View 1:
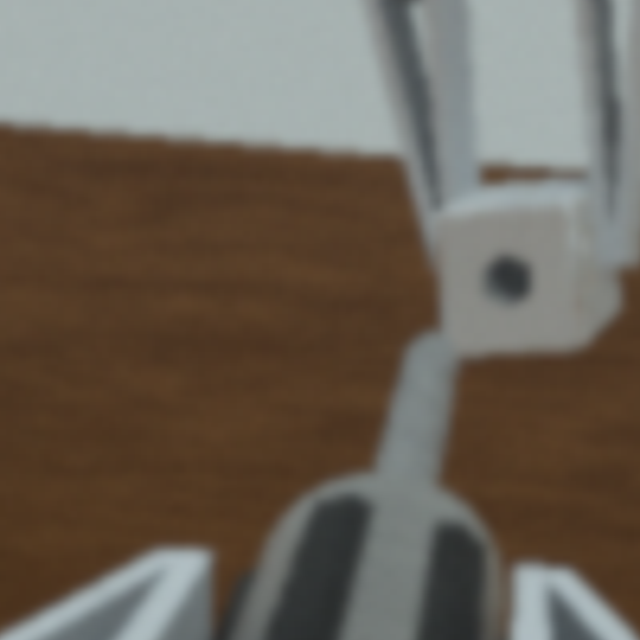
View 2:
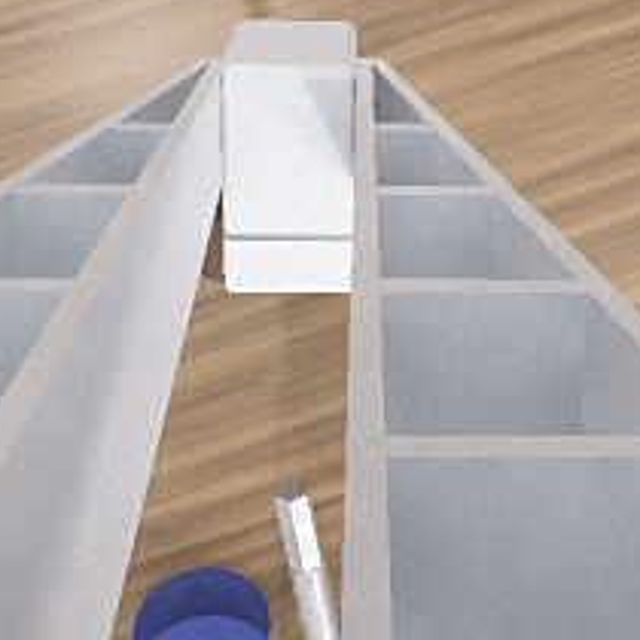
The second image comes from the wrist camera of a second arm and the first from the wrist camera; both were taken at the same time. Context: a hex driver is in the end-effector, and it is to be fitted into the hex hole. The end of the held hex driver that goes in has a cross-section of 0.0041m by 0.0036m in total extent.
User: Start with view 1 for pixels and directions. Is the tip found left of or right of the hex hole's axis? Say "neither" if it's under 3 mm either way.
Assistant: neither
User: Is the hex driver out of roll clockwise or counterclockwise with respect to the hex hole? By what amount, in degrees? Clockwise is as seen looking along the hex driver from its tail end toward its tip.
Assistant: Unclear from this view: somewhere between 3 degrees clockwise and 30 degrees counterclockwise. A closer look or another angle would help.
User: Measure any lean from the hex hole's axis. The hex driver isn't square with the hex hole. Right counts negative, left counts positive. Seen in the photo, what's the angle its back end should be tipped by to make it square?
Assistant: 10°
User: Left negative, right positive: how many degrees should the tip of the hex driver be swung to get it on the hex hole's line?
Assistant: 10°
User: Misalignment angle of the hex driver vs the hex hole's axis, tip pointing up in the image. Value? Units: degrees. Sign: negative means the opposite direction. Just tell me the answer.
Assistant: +2
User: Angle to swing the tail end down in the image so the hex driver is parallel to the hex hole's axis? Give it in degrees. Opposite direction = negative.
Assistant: -2
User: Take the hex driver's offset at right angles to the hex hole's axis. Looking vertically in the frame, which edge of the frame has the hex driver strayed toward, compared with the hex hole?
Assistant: The bottom edge
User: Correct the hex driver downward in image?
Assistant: No
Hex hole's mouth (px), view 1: [507, 281]
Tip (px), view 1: [433, 355]
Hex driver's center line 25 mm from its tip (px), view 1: [418, 422]
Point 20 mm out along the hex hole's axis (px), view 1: [463, 313]
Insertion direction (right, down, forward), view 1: [0.14, -0.11, 0.98]
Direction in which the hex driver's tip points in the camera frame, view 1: [-0.03, -0.13, 0.99]
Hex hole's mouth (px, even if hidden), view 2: [293, 258]
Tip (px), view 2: [290, 489]
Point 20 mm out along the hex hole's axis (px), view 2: [294, 423]
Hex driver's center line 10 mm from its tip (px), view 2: [305, 559]
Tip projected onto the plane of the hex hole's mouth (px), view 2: [288, 249]
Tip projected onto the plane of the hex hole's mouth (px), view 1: [503, 301]
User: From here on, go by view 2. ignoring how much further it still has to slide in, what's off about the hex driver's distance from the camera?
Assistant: it's too far
